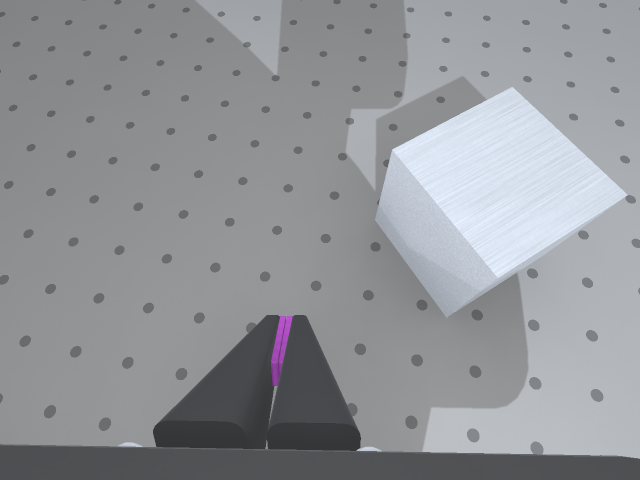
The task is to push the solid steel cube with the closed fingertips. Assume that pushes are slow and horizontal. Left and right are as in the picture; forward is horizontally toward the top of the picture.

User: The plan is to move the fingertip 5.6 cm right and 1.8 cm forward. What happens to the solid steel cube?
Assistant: It slides, and turns counterclockwise by about 30° (seen from above).

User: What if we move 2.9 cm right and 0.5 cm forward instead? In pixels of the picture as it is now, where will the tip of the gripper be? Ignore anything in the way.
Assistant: (394, 305)

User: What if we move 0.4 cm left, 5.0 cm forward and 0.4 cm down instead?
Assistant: (282, 175)
